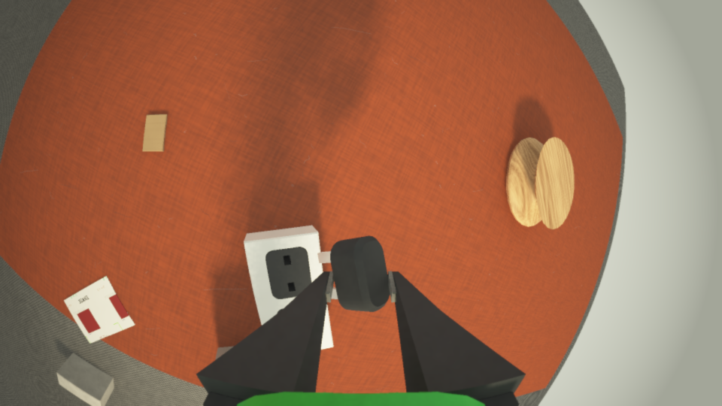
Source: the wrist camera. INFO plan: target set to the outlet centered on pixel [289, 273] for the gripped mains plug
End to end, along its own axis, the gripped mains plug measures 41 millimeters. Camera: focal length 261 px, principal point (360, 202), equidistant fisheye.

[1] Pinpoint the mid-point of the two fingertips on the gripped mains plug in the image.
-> (361, 275)
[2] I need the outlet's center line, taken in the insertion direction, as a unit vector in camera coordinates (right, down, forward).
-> [-0.34, -0.09, 0.93]
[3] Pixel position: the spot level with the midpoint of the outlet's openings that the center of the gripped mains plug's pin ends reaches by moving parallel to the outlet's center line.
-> (311, 256)
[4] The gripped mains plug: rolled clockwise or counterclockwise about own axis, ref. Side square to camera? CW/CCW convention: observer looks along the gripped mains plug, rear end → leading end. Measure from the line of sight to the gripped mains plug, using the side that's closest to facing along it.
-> Counterclockwise
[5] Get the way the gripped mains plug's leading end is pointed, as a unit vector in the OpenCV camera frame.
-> [-0.75, 0.21, 0.63]
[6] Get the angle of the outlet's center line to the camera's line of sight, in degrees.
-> 21 deg
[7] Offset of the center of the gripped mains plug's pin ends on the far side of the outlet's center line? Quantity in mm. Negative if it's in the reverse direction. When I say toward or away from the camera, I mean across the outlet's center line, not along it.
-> -7
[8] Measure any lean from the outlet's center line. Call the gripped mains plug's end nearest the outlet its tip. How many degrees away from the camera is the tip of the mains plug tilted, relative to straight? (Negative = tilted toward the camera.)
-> 7°
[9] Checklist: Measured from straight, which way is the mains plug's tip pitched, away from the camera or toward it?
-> The tip is pitched 7° away from the camera.
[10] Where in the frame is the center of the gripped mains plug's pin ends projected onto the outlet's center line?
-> (295, 297)
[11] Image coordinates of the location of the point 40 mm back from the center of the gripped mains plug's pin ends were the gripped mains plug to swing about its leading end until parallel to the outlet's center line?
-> (341, 304)
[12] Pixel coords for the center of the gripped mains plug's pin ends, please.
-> (323, 275)
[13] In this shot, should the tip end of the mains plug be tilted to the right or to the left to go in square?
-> It should be tilted to the right.
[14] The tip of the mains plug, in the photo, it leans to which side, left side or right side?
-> left
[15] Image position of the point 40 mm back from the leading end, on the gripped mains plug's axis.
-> (375, 273)
